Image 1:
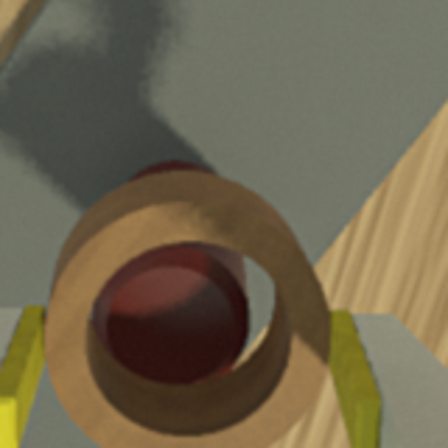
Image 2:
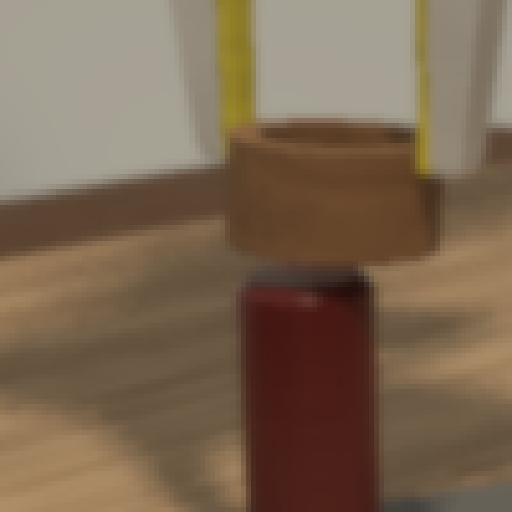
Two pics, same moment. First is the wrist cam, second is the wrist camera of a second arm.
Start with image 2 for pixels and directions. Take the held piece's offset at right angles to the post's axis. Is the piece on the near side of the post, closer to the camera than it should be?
No

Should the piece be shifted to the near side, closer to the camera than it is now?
Yes

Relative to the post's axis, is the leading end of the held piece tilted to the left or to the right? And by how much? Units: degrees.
4° left

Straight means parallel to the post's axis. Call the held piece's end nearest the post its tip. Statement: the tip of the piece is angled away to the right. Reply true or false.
false

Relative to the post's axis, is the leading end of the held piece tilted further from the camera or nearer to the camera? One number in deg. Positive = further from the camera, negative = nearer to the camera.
0
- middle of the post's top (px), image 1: (170, 328)
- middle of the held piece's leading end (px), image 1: (181, 297)
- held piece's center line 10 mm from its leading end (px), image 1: (186, 326)
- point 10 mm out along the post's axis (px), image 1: (168, 360)
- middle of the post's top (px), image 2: (304, 273)
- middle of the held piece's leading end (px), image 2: (332, 242)
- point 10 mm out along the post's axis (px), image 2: (302, 201)
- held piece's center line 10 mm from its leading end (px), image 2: (335, 171)
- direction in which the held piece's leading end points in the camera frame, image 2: [-0.02, 0.96, 0.28]
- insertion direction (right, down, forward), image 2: [0.05, 0.96, 0.27]
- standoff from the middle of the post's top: 0.0034 m
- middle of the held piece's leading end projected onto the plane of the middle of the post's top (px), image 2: (333, 267)
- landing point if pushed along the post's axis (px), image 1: (181, 288)
